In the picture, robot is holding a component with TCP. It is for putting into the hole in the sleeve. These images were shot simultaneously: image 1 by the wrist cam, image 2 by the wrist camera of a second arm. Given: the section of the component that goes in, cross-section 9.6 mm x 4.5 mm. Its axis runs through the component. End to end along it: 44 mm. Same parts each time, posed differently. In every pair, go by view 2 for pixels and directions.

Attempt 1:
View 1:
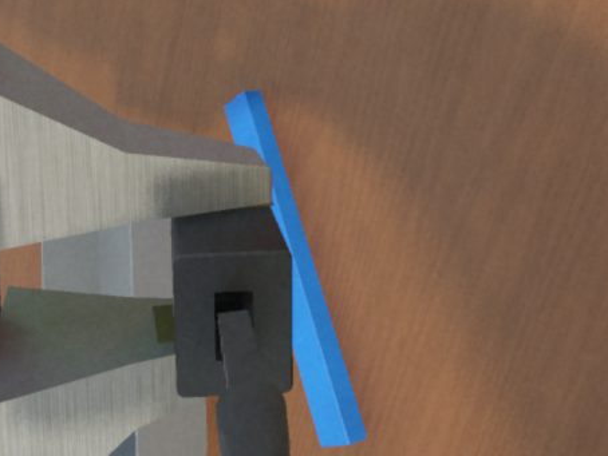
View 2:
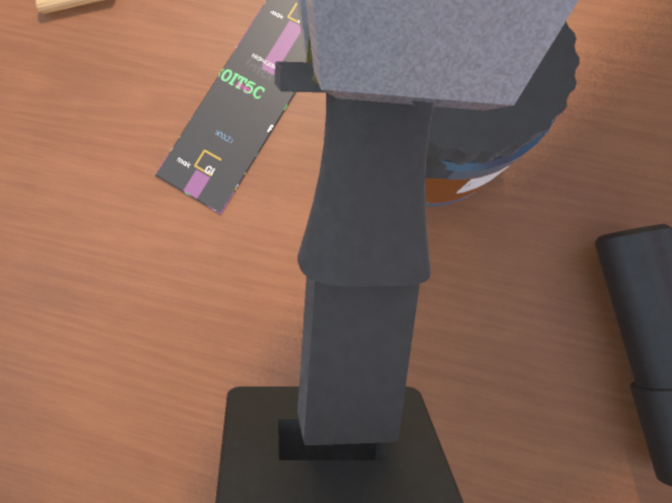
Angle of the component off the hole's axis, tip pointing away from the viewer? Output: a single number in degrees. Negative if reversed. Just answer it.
-1
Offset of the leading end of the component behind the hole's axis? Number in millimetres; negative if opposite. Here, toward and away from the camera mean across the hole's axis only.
0
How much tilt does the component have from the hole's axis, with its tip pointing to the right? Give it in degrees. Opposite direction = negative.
-2
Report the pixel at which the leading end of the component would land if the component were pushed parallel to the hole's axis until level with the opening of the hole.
[345, 438]
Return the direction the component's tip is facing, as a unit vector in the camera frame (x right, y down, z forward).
[-0.04, 0.95, 0.32]
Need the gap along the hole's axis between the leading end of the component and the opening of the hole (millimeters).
1 mm

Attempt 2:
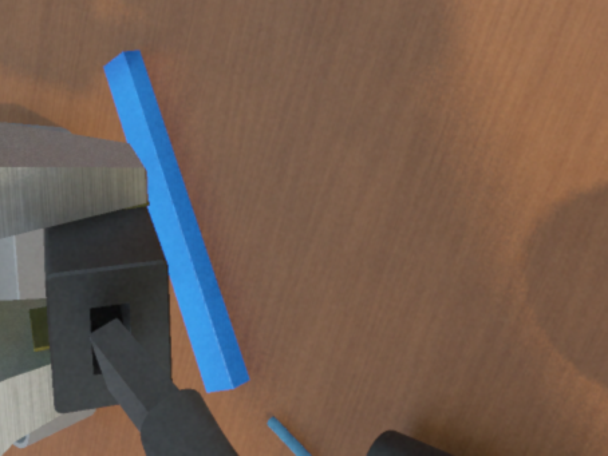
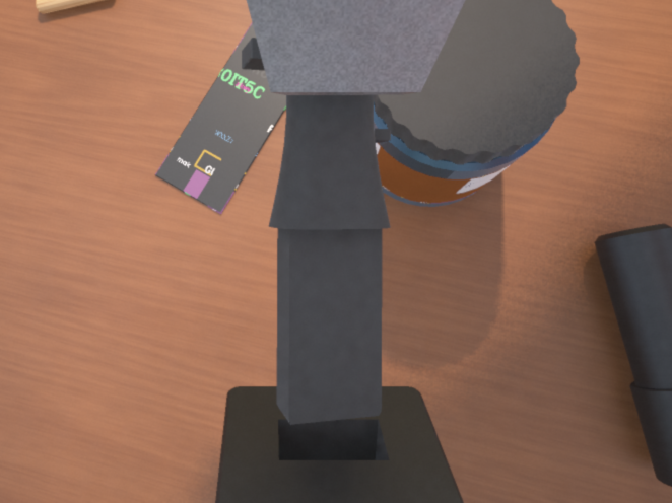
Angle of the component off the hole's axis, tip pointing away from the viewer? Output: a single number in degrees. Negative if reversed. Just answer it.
-19
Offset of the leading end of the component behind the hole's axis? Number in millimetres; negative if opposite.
0
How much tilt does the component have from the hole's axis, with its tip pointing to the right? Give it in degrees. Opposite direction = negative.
2
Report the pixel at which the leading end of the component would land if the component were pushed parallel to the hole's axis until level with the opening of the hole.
[326, 441]
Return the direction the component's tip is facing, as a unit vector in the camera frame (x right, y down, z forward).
[0.00, 1.00, 0.00]
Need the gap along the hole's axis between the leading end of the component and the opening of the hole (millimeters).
4 mm

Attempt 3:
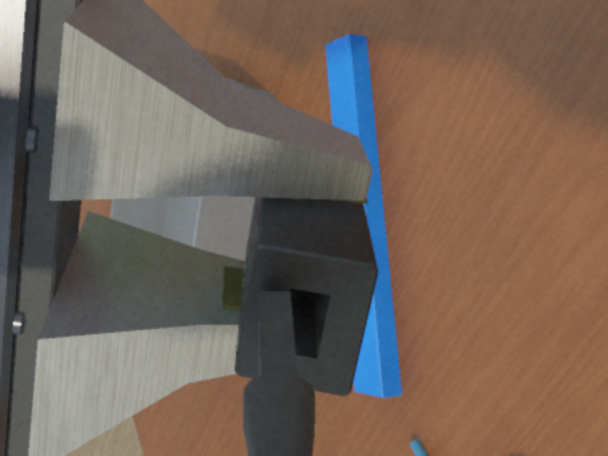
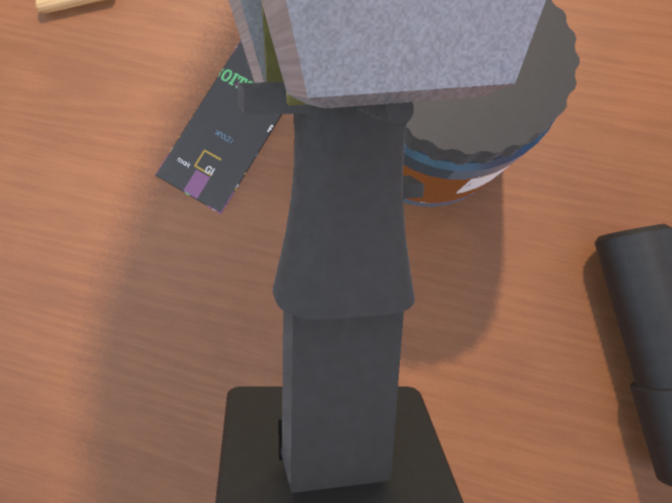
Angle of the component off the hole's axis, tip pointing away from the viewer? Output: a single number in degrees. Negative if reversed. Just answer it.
-3
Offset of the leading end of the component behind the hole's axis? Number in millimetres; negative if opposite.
-4
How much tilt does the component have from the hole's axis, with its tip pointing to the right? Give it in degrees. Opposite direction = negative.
0
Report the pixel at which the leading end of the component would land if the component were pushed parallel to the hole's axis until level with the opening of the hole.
[334, 472]
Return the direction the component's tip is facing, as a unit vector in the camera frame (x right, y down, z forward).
[0.00, 0.96, 0.28]
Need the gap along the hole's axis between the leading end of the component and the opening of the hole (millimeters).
0 mm
